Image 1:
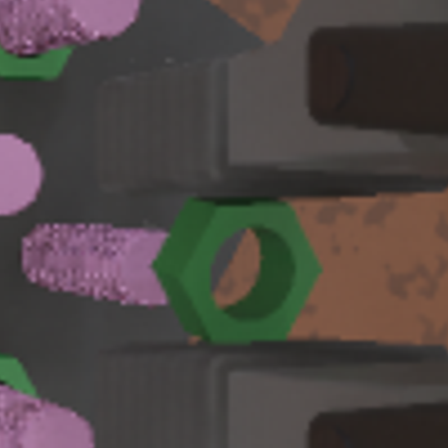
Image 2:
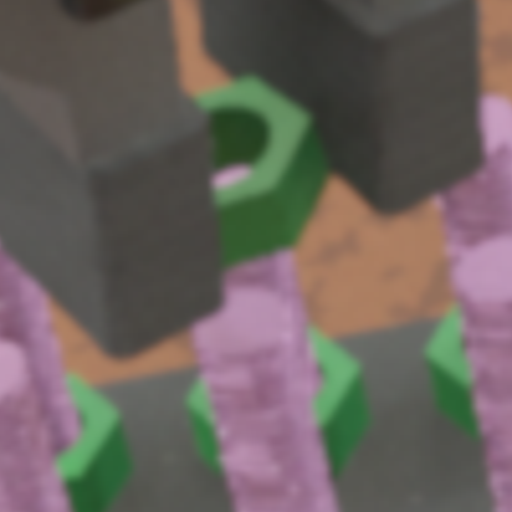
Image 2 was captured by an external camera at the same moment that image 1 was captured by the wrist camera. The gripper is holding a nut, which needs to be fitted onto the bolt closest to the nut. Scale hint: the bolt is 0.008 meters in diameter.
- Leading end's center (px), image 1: x=220, y=262
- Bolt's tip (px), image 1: x=155, y=268
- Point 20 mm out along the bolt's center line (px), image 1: x=246, y=280
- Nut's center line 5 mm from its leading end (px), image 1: x=244, y=270
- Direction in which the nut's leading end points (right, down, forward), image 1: [-0.47, -0.17, 0.87]
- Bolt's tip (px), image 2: x=241, y=320
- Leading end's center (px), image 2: x=239, y=209
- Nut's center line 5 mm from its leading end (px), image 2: x=221, y=163
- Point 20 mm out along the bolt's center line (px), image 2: x=194, y=122
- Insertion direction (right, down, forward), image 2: [0.08, 0.81, 0.58]
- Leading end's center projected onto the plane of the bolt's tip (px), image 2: x=265, y=322
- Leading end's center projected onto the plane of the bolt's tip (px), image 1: x=169, y=256
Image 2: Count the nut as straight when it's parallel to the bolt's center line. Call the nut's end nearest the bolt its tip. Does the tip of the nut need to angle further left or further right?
Further left
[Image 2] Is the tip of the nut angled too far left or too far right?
Too far right
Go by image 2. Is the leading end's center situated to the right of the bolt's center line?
Yes
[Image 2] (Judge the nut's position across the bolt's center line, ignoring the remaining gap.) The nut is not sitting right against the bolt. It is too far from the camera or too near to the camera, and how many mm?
Too near to the camera, by 1 mm.
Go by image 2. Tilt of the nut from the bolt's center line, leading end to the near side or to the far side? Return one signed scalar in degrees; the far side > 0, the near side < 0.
+3
